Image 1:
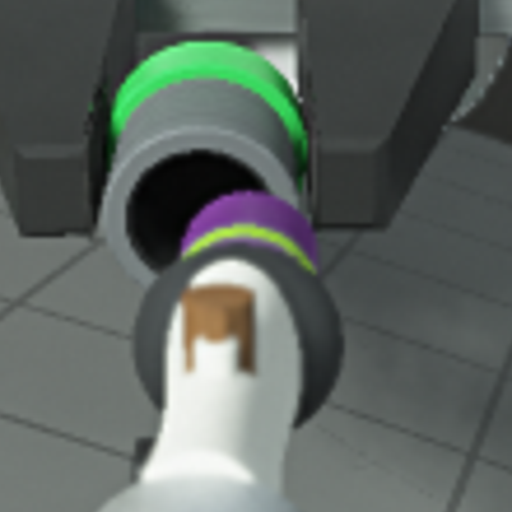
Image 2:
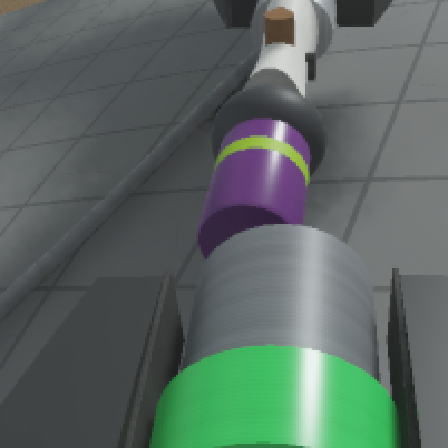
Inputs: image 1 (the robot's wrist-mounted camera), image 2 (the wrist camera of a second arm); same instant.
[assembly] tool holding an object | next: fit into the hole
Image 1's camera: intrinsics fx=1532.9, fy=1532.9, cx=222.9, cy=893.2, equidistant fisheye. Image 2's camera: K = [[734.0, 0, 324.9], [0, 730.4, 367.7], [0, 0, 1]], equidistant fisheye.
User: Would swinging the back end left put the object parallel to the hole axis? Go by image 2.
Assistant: yes

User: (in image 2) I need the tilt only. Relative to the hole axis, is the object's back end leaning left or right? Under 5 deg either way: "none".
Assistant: none

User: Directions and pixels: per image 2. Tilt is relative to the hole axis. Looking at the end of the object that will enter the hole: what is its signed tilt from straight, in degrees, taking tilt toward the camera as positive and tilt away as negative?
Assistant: -4°

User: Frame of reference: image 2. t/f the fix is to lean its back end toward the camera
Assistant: false

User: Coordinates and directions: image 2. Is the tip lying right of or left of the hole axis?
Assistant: left
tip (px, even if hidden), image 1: (251, 254)
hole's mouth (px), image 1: (200, 219)
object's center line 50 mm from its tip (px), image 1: (217, 490)
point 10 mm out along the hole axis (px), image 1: (198, 256)
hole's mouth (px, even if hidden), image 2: (285, 293)
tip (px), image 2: (247, 244)
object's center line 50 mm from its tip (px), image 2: (284, 60)
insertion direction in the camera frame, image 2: [0.00, 0.72, -0.69]
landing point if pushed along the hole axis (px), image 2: (241, 294)
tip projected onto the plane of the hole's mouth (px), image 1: (250, 219)

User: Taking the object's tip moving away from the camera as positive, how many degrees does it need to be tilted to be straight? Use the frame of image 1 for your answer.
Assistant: -4°

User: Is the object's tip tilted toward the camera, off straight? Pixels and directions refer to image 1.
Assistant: No.
